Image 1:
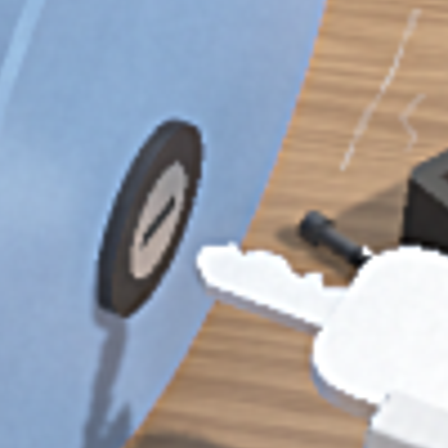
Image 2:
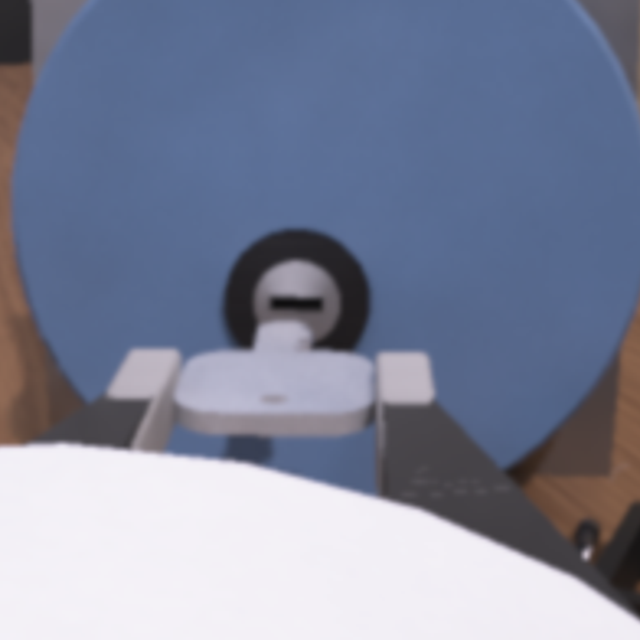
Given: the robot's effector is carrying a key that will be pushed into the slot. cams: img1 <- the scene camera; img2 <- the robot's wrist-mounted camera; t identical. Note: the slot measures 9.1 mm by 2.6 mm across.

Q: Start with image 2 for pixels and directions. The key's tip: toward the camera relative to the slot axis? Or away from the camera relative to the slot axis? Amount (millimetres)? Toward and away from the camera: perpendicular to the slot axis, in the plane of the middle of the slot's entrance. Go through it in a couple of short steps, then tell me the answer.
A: Image 2: tip at [286, 327], slot at [296, 303]
Image 1: tip at [199, 260], slot at [158, 221]
Let g be the gap along the axis, d the offset away from image 2's camera, and s the offset to the right in image 2
s ≈ -1.0 mm
In image 2 it looks 4.1 mm out along the axis: 0.26 g + 0.96 d + 0.01 s = 4.1
In image 1 it looks 6.4 mm out along the axis: 0.96 g + 0.16 d + 0.24 s = 6.4
Solving: g = 6.5 mm, d = 2.5 mm
Final answer: away, 2.5 mm
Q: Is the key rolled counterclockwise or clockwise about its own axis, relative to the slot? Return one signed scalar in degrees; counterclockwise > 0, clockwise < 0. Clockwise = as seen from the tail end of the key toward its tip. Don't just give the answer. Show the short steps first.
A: Across its tip, its midline runs from [278, 327] to [294, 327]
Matched to the slot, that would run from [278, 327] to [294, 327]
So it's rolled about 0°
Final answer: 0
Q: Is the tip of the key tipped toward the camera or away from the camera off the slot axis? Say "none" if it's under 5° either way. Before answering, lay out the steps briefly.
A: Tip at [286, 327]
30 mm back along its center line: [277, 385]
If it were straight, that would be at [275, 385]
The difference has a component of 0.3 px toward the camera
At about 6.63 px/mm, that's 0.3 / 6.63 = 0.0 mm
Its tail end leans asin(0.0 / 30) = 0° that way
Final answer: none
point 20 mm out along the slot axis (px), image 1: [308, 277]
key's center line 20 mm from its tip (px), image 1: [351, 316]
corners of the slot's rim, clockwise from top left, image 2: [269, 295], [323, 296], [323, 311], [270, 310]
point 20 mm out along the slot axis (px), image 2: [291, 337]
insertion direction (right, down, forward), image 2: [0.02, -0.30, 0.95]
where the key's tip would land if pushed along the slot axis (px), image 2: [288, 316]
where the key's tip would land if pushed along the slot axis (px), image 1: [151, 242]
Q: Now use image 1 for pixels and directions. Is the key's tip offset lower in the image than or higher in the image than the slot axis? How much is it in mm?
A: lower, 2.6 mm
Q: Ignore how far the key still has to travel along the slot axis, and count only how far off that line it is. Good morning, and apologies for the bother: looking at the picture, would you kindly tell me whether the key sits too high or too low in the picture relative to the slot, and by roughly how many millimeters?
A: Too low, by 2.6 mm
